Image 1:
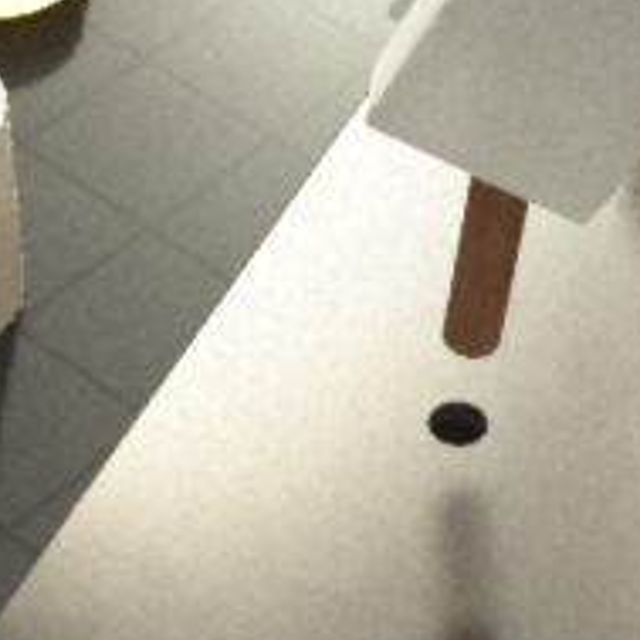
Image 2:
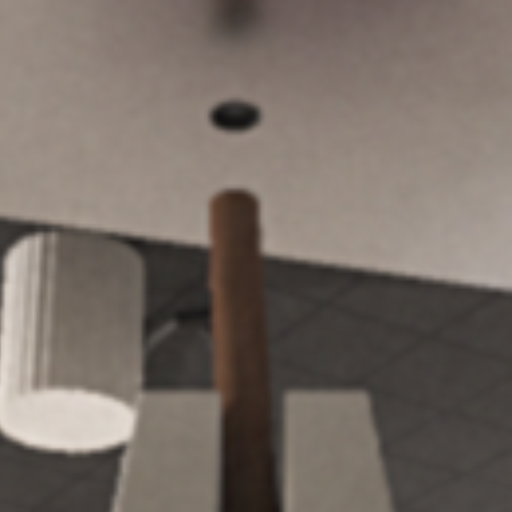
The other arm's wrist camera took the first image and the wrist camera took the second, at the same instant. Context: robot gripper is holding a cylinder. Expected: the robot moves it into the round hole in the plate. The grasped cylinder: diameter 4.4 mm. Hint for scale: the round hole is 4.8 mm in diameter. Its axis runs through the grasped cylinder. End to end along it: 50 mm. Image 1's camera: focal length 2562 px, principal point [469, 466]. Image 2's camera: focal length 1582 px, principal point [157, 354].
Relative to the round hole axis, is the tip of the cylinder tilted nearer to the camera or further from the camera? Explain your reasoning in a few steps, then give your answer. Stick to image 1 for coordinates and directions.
Tip at [471, 336]
10 mm back along its center line: [489, 243]
If it were straight, that would be at [479, 238]
The difference has a component of 4.4 px nearer to the camera
At about 9.64 px/mm, that's 4.4 / 9.64 = 0.5 mm
Its back end leans asin(0.5 / 10) = 3° that way, so its tip points further from the camera
Answer: Further
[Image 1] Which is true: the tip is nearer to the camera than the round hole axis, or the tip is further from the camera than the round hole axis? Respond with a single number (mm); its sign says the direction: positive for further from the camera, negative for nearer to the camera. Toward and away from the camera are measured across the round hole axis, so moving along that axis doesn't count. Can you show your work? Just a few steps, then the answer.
Image 1: tip at [471, 336], round hole at [458, 423]
Image 2: tip at [233, 204], round hole at [235, 116]
Let g be the gap along the axis, d the offset away from image 1's camera, and s the offset to the right in image 1
s ≈ 0.5 mm
In image 1 it looks 6.6 mm out along the axis: 0.68 g + 0.74 d = 6.6
In image 2 it looks -0.1 mm across the axis (right is positive): -1.0 d - 0.07 s = -0.1
Solving: g = 9.6 mm, d = 0.1 mm
Answer: +0.1
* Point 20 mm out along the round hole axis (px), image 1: [472, 234]
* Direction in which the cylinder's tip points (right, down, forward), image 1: [-0.13, 0.62, 0.77]
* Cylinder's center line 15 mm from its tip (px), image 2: [241, 351]
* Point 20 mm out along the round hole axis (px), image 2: [235, 312]
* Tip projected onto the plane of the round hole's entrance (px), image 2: [233, 113]
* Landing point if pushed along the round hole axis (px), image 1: [464, 423]
